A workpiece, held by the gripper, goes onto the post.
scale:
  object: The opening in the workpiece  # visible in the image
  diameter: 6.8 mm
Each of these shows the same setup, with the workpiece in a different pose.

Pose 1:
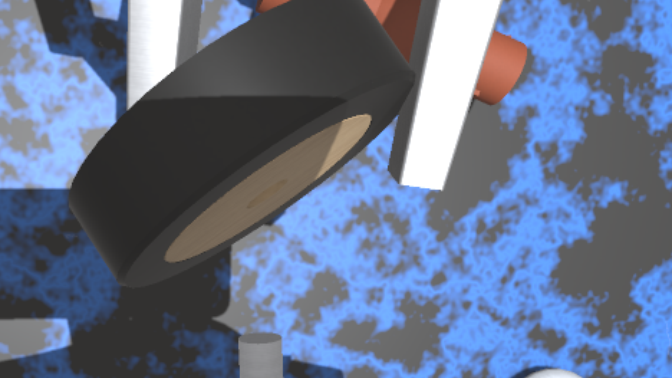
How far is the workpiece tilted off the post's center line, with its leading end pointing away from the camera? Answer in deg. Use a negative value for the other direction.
-16.0

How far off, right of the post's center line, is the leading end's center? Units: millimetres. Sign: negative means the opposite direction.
1.7

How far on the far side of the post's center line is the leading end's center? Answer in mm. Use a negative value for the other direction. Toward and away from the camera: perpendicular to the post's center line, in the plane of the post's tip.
-4.1
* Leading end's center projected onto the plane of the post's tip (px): (272, 344)

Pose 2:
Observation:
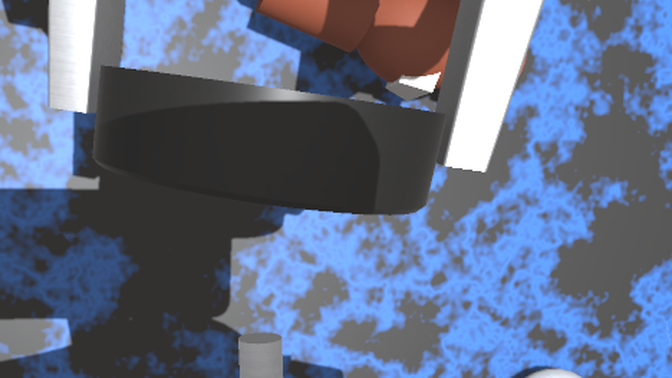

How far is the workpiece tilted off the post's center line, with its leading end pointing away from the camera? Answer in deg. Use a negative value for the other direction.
2.8

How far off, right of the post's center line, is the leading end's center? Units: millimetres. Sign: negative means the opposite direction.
0.3

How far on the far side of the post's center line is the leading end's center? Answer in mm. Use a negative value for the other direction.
2.0
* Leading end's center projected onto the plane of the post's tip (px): (262, 334)

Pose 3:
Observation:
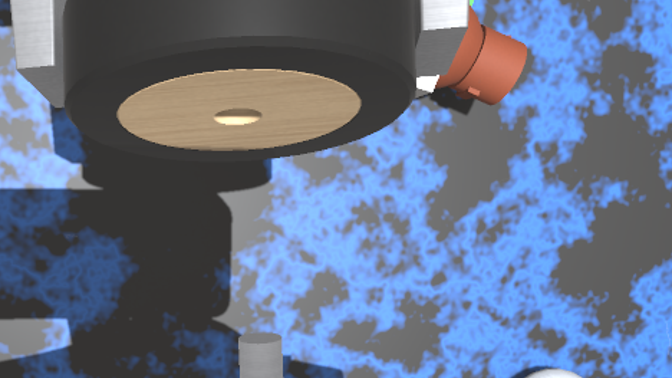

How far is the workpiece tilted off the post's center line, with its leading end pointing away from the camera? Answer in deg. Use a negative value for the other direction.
-16.9

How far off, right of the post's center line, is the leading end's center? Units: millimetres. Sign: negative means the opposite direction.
-1.9

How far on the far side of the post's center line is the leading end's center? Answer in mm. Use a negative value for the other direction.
-0.3
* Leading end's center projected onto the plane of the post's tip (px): (247, 338)
